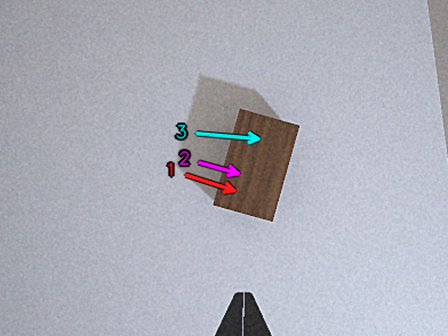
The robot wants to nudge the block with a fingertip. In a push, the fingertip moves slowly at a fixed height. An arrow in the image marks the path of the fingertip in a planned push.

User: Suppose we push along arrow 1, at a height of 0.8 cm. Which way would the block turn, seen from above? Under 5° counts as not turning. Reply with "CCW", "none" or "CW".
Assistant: CCW

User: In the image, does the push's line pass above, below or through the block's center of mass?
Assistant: Below it

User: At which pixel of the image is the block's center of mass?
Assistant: (255, 166)

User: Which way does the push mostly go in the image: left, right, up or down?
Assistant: right

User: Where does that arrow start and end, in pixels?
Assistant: From (186, 175) to (234, 190)
